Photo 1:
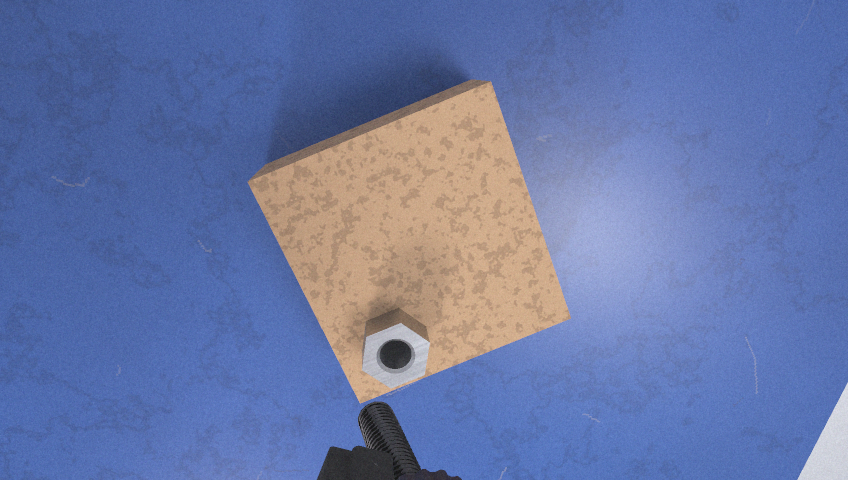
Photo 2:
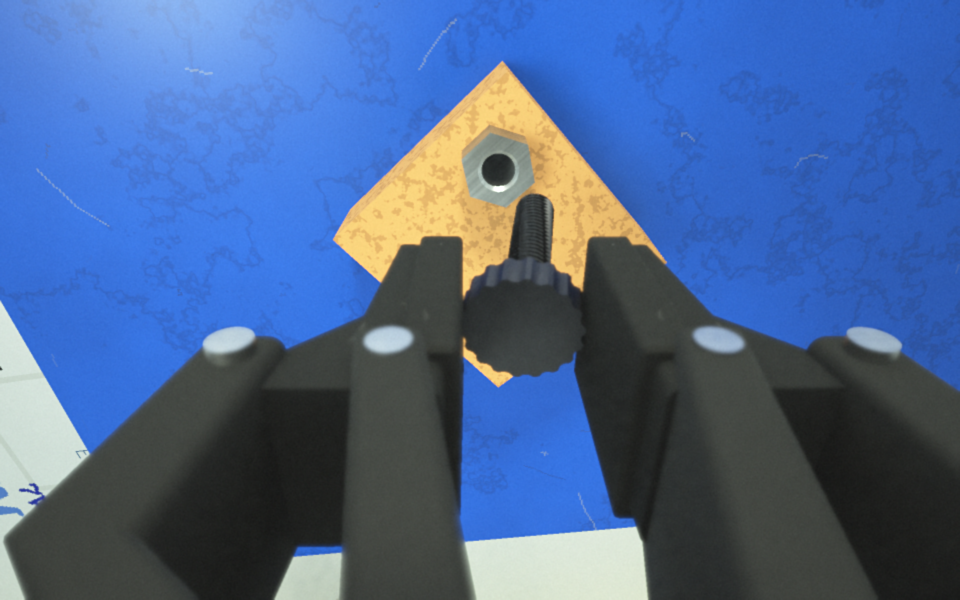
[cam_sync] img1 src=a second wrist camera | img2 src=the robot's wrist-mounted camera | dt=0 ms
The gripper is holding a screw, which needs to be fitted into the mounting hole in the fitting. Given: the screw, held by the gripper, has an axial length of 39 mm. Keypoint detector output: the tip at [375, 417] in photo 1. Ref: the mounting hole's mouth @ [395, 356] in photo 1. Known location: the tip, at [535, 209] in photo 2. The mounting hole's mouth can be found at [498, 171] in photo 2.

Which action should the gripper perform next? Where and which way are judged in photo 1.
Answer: Tilt the screw's rear end 11° left and 5° to the far side, pivoting on its tip. Shift the screw 5.8 mm right and 2.5 mm to the far side. Then guide it straight in.
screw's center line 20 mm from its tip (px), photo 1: [398, 472]
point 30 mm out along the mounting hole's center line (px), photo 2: [504, 210]
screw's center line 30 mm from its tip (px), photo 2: [525, 294]
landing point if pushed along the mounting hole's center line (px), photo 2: [523, 170]
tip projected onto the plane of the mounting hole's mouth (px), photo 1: [373, 350]
